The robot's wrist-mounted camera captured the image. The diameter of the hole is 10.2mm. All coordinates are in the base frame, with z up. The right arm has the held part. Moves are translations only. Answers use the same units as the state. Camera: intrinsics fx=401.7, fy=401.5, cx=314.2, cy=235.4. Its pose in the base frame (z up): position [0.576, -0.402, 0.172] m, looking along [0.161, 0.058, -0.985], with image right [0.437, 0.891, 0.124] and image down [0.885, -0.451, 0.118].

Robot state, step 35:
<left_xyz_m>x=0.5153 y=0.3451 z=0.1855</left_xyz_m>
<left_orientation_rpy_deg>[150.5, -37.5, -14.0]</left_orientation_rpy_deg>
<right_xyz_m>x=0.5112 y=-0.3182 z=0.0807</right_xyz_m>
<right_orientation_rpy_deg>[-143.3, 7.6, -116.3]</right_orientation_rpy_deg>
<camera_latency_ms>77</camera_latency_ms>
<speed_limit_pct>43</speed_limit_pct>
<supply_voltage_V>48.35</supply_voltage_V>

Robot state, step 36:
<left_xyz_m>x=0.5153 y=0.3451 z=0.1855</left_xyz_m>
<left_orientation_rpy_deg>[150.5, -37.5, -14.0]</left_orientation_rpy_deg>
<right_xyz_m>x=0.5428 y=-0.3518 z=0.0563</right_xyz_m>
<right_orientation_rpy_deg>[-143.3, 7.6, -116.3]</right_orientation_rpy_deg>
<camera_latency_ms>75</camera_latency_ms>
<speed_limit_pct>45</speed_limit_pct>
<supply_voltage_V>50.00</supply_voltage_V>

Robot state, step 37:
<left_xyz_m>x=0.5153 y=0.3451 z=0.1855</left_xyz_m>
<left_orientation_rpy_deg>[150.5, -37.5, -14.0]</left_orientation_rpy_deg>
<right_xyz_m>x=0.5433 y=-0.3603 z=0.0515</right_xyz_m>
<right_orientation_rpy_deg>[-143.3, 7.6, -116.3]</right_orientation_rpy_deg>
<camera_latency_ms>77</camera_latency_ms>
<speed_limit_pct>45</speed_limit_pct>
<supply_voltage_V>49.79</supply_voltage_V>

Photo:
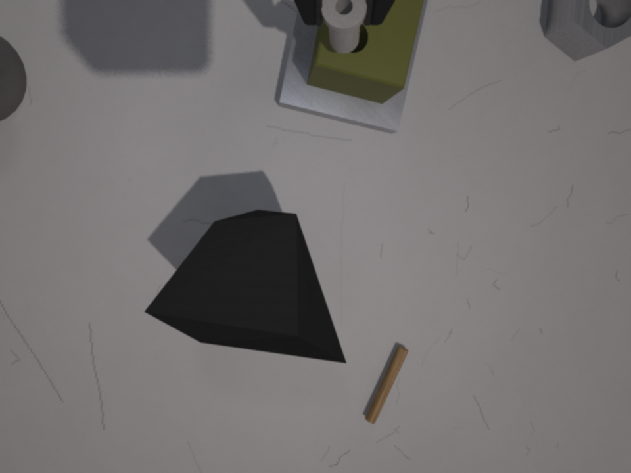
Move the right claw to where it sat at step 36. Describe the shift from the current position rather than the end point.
x=-0.0005 y=0.0085 z=0.0048
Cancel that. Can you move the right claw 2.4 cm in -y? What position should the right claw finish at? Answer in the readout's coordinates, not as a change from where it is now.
x=0.5433 y=-0.3843 z=0.0515
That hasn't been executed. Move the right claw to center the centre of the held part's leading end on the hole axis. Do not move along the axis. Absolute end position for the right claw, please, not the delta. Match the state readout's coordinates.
x=0.5422 y=-0.3549 z=0.0515
